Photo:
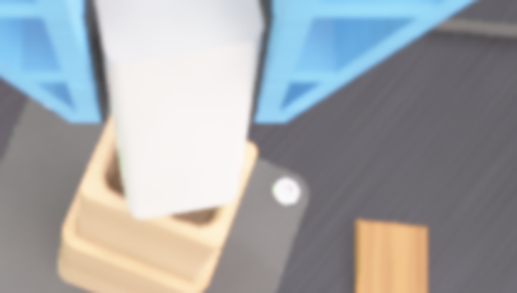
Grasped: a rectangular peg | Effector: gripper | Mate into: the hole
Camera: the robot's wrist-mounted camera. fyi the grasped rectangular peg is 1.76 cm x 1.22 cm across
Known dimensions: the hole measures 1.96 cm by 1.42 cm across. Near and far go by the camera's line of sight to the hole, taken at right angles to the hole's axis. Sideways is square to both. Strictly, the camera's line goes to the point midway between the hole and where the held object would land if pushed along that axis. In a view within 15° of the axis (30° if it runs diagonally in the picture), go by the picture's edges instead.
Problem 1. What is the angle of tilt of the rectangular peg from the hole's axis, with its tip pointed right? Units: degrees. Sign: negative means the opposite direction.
7.6
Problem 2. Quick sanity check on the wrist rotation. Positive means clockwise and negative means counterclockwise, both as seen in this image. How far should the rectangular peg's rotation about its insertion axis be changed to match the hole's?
30.8°
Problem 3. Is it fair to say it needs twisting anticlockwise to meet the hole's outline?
No
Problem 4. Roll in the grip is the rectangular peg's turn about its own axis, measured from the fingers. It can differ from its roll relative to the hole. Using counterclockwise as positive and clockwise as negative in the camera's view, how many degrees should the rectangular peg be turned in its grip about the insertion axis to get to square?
-10.4°
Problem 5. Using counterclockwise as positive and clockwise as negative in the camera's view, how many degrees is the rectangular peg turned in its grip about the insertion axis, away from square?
+10.4°
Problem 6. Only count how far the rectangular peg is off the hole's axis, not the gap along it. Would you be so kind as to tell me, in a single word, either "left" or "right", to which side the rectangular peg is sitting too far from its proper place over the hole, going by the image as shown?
right
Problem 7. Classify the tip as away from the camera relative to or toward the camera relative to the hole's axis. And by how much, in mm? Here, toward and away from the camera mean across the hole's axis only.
toward, 1.9 mm
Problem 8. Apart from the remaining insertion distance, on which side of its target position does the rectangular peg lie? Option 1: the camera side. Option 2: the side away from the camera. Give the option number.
1
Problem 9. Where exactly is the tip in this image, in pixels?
(177, 175)
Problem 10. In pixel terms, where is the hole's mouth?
(170, 169)
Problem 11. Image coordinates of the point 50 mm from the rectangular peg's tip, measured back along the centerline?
(177, 35)
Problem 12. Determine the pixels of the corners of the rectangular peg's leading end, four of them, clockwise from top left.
(117, 149), (223, 131), (238, 201), (130, 220)
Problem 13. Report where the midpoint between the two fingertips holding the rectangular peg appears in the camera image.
(178, 102)
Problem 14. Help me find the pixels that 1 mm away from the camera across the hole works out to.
5.7
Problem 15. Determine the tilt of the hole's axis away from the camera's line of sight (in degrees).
20.2°
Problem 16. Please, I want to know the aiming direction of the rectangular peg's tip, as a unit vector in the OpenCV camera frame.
[0.00, 0.27, 0.96]
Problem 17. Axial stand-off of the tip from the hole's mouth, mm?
4.0 mm
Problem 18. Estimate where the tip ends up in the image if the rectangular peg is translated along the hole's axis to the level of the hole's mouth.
(174, 183)
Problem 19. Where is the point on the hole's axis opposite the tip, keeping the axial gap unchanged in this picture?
(173, 161)
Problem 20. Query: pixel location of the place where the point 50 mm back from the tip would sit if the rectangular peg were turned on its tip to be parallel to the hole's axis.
(235, 42)
